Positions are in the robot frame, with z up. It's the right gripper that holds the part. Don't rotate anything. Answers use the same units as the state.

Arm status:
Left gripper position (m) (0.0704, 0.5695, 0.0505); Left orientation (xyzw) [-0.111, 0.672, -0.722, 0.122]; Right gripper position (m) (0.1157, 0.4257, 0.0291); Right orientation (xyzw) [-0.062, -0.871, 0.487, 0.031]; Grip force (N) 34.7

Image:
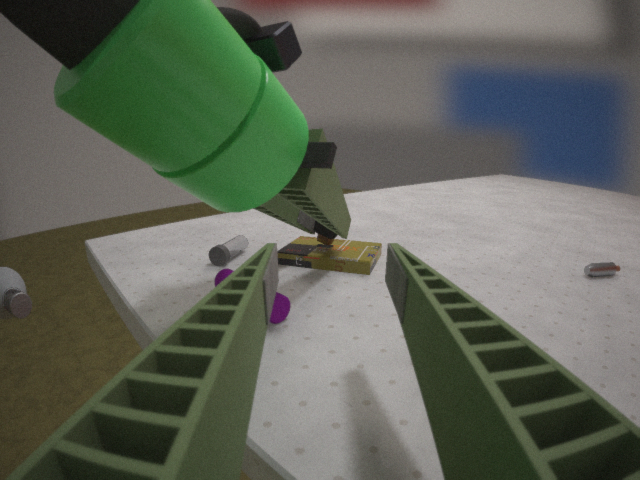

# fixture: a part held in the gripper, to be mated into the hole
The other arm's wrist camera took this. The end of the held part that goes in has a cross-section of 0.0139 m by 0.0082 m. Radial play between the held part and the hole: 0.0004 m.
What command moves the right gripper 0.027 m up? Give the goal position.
(0.1157, 0.4257, 0.0561)
